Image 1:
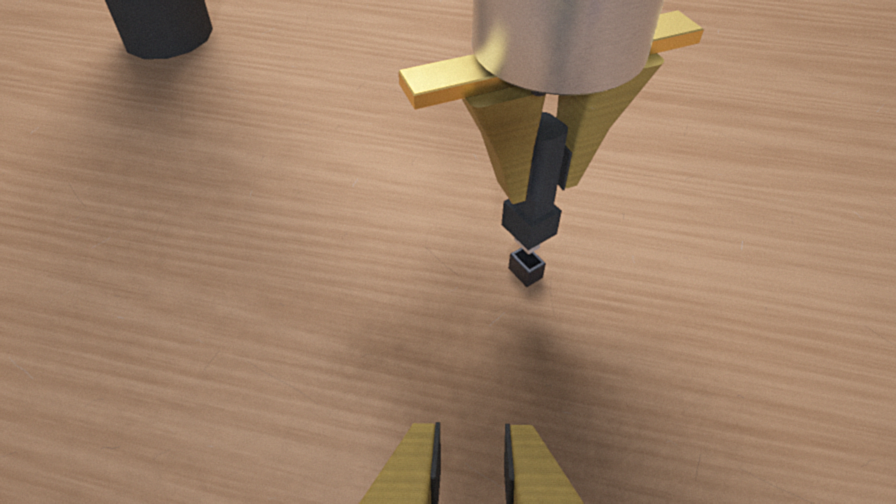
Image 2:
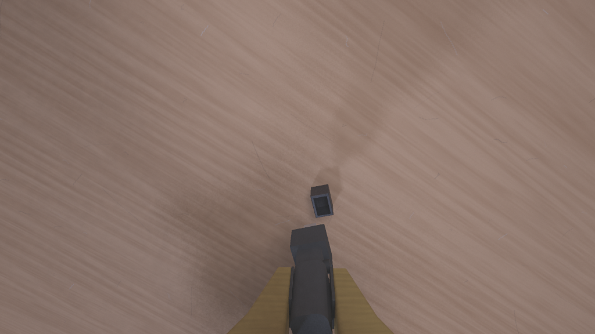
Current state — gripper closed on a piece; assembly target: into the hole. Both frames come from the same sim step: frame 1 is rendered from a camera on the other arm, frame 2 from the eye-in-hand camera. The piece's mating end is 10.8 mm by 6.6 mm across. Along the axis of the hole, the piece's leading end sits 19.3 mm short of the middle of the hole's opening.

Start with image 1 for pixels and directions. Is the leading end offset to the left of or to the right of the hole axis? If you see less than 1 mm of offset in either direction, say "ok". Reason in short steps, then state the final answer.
Leading end at [526, 244], hole at [527, 258]
Gap along the axis ≈ 19.3 mm
Pushed straight in, it lands at [522, 269]
Its miss has a component of 3.3 px left
Scale that way ≈ 2.02 px/mm
Offset = 3.3 / 2.02 = 1.6 mm
Final answer: left
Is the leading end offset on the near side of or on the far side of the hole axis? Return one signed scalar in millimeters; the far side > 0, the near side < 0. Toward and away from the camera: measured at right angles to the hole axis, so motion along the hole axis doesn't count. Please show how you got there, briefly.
Image 1: leading end at [526, 244], hole at [527, 258]
Image 2: leading end at [312, 231], hole at [322, 206]
Let g be the gap along the axis, d the offset away from image 1's camera, and s the offset to the right in image 1
s ≈ -1.6 mm
In image 1 it looks 6.2 mm out along the axis: 0.63 g + 0.78 d = 6.2
In image 2 it looks 14.2 mm out along the axis: 0.5 g - 0.71 d + 0.5 s = 14.2
Solving: g = 19.2 mm, d = -7.6 mm
Final answer: -7.6
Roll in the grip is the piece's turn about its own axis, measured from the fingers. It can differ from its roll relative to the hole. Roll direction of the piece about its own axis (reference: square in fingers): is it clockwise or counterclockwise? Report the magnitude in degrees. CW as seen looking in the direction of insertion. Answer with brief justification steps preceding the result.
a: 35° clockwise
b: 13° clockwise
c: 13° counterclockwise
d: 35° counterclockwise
Across its leading end, its midline runs from [519, 237] to [533, 251]
Square in the fingers, that would run from [521, 237] to [531, 252]
So it's rolled about 13° counterclockwise
Final answer: c
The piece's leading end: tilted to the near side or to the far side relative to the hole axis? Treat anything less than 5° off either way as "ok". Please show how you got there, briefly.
If it were straight, the piece would be seen about 40° from end-on
It's seen about 42° from end-on
Its tail end leans 42 - 40 = 2° to the far side, so its leading end points to the near side
Final answer: ok
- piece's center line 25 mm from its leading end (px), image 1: [532, 206]
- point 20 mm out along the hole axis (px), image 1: [532, 232]
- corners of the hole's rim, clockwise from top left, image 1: [513, 253], [526, 246], [542, 262], [529, 269]
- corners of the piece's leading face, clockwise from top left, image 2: [304, 225], [315, 222], [319, 238], [308, 240]
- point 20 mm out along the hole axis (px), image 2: [322, 224]
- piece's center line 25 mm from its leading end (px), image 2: [311, 259]
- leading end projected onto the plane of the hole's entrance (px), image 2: [312, 213]
